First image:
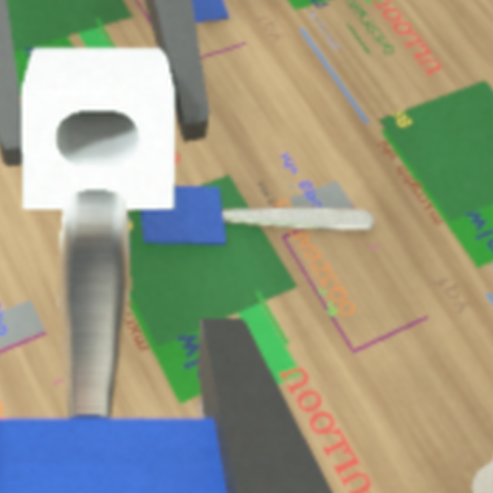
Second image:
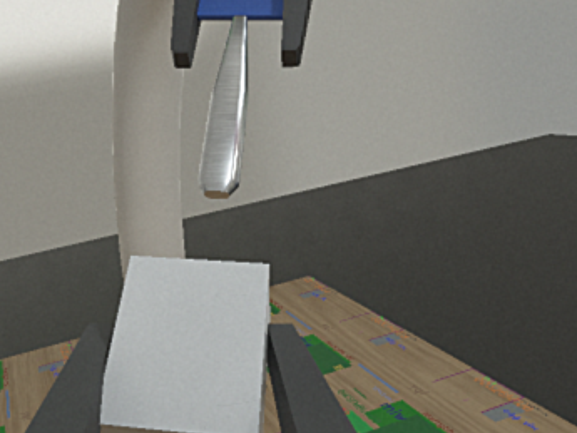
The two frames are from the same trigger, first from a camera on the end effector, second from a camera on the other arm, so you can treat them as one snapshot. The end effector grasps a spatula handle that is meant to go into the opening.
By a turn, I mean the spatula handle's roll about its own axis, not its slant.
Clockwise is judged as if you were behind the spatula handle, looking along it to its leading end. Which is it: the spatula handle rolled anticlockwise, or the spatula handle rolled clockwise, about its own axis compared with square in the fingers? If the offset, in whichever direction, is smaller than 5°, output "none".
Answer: none
